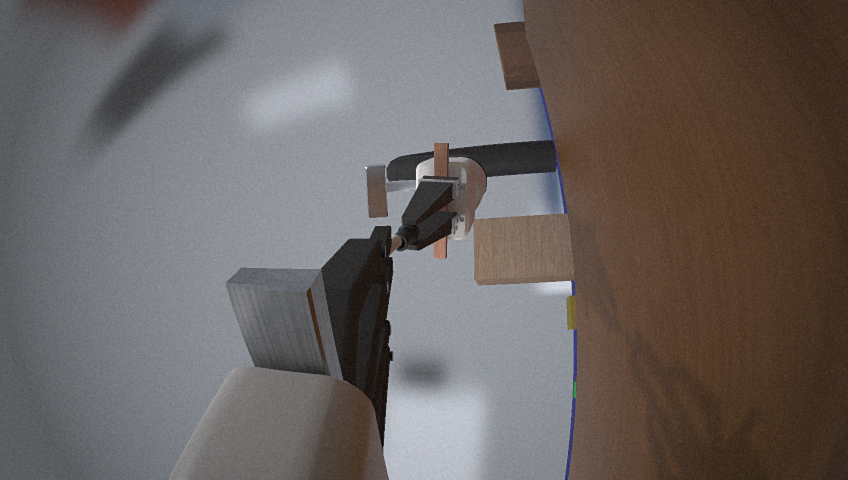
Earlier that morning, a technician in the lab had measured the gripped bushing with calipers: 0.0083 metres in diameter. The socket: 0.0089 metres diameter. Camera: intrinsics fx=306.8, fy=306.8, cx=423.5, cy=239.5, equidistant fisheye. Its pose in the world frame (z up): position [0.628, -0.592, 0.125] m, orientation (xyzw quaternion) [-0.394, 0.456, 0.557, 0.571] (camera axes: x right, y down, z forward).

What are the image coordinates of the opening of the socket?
(398, 242)
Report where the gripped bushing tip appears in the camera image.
(395, 240)
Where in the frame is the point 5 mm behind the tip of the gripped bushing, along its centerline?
(392, 243)
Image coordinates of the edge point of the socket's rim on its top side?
(398, 236)
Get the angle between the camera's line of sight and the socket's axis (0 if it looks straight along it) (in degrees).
30°
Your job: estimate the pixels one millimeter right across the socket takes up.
1.4
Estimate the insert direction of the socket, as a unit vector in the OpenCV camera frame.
[0.28, -0.35, 0.89]
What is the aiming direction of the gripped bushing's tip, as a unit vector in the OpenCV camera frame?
[0.27, -0.30, 0.92]
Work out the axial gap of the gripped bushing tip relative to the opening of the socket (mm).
13.5 mm
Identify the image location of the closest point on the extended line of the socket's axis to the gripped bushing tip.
(391, 250)
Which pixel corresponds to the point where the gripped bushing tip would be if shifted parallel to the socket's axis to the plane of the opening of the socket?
(403, 233)
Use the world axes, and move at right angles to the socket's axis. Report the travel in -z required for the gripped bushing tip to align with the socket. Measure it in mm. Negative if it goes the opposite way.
-4.2
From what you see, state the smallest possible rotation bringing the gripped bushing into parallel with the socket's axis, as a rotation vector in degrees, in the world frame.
[-1, 0, -3]
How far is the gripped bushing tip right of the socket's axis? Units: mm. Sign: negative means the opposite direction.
3.2
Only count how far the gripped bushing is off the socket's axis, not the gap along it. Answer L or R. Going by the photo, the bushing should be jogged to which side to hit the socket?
L
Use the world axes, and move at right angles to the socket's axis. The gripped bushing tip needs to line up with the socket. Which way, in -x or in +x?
-x
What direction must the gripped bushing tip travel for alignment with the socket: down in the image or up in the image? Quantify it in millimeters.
down, 6.9 mm
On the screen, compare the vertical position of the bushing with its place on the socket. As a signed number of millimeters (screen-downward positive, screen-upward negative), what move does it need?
+6.9 mm
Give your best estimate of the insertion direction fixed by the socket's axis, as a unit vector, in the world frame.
[0.41, 0.91, -0.05]
